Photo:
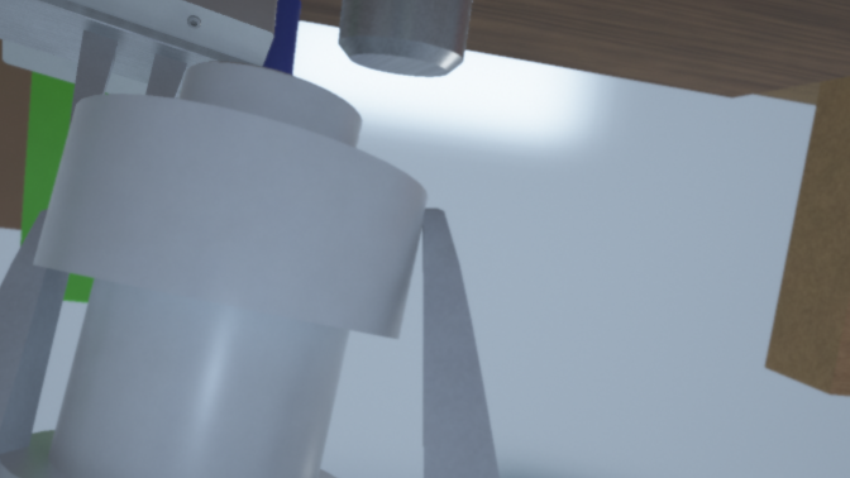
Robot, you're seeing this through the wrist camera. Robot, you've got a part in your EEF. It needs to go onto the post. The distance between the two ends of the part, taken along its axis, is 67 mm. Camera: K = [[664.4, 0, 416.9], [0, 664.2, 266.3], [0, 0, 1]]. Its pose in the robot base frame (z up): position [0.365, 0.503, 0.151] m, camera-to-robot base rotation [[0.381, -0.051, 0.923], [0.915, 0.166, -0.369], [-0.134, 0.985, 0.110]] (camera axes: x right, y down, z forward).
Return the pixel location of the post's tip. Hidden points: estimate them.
[399, 66]
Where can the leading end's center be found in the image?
[276, 100]
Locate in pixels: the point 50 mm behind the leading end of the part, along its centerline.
[201, 420]
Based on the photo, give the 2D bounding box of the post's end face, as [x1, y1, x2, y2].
[349, 53, 449, 77]
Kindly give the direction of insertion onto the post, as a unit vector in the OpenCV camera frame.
[0.13, -0.98, -0.11]
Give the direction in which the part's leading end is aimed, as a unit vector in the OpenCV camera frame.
[0.20, -0.97, 0.11]
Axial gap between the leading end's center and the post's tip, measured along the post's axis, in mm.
7.7 mm
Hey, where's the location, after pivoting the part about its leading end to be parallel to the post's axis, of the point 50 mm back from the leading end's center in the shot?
[243, 409]
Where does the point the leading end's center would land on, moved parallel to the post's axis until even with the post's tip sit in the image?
[282, 50]
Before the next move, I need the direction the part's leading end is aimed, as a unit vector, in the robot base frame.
[0.22, -0.02, -0.97]
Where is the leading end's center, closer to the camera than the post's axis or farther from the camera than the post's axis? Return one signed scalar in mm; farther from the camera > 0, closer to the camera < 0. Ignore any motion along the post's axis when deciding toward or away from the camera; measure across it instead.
2.7
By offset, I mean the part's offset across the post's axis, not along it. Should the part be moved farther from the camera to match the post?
No
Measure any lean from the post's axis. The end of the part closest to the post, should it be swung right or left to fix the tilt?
It should be swung left.
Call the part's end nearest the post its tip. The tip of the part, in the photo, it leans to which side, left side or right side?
right
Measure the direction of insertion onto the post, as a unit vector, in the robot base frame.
[0.00, 0.00, -1.00]
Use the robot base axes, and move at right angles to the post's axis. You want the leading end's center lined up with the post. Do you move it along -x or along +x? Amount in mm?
+x, 6.8 mm
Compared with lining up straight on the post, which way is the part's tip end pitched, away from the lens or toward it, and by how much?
Away from the lens, 12°
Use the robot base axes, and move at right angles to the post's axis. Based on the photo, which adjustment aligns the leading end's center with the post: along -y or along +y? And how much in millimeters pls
+y, 17.0 mm
